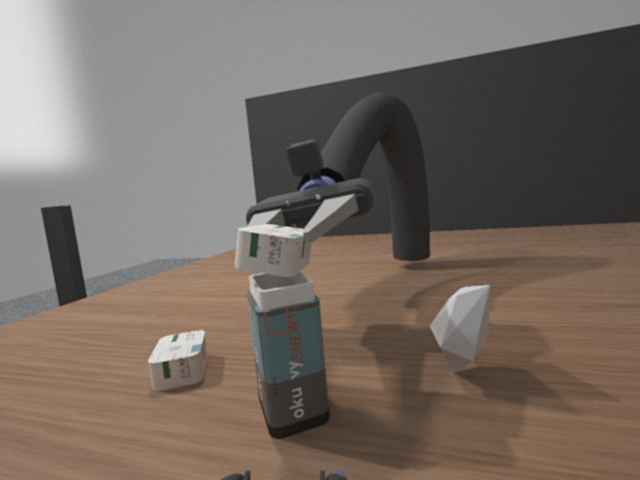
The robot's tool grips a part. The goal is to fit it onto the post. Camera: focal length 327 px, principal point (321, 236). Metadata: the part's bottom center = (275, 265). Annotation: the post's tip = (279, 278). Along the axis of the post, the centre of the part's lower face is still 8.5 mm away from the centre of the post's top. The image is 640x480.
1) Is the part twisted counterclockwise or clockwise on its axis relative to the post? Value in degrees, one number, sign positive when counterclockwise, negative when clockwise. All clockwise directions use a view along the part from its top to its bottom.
-31
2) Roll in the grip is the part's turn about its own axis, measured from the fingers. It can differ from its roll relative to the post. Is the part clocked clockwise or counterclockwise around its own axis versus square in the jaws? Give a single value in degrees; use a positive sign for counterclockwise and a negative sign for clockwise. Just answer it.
2
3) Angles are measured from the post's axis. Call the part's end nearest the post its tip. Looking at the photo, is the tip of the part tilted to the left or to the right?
To the left.
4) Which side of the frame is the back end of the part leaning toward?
Right
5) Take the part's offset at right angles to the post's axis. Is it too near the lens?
No
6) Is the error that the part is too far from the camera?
Yes
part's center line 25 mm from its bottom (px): (278, 233)
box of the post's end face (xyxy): [248, 268, 315, 292]
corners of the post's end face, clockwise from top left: (248, 275), (294, 268), (315, 282), (259, 292)
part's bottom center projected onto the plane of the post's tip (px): (276, 275)
